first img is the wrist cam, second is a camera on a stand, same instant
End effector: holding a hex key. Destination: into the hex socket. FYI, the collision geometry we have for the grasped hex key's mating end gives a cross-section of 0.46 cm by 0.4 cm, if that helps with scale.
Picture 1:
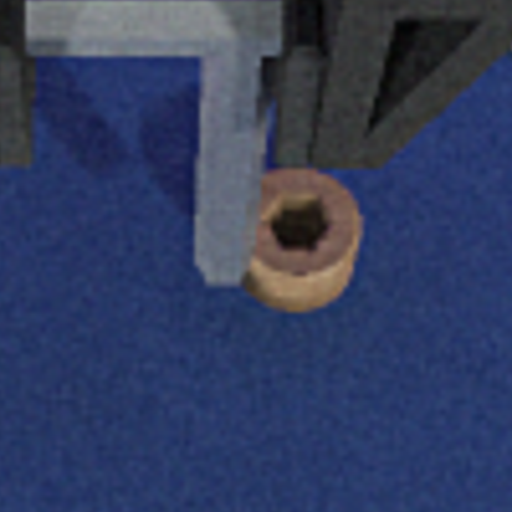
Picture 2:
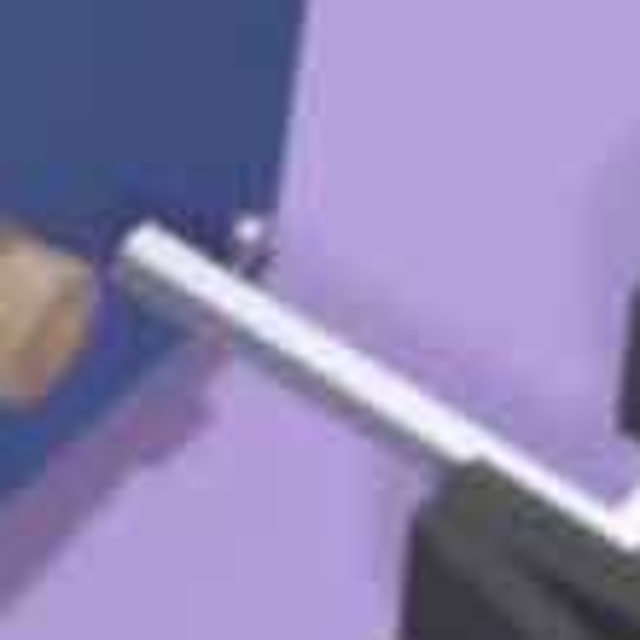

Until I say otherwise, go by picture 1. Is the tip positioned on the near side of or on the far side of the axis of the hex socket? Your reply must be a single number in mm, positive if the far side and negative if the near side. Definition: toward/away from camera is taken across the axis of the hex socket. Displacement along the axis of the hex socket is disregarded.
-5
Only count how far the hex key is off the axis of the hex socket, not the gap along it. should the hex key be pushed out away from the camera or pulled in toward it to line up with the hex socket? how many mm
pushed out away from the camera, 5 mm
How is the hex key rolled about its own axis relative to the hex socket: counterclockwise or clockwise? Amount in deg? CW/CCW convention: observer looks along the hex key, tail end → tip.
Counterclockwise, 4.9 degrees
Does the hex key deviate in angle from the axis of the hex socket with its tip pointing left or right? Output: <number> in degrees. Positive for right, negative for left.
0.0
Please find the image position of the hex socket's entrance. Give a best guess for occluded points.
[297, 221]
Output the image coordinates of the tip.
[223, 261]
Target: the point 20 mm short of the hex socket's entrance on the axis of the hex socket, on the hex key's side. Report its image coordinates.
[315, 104]
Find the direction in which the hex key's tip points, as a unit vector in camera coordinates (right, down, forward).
[0.00, 0.49, 0.87]
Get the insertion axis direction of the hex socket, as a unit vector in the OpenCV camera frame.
[0.00, 0.49, 0.87]
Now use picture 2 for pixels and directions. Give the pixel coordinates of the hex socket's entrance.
[52, 339]
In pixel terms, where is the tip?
[131, 253]
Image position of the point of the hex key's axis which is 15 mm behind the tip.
[321, 371]
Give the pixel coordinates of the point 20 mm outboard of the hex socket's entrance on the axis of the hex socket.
[304, 499]
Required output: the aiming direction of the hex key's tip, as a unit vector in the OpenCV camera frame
[-0.73, -0.53, 0.43]
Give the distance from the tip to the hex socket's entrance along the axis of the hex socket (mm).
1 mm
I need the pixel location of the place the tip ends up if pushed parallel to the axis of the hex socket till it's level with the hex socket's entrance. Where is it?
[113, 242]
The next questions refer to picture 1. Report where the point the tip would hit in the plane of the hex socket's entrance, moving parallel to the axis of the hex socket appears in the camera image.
[223, 268]
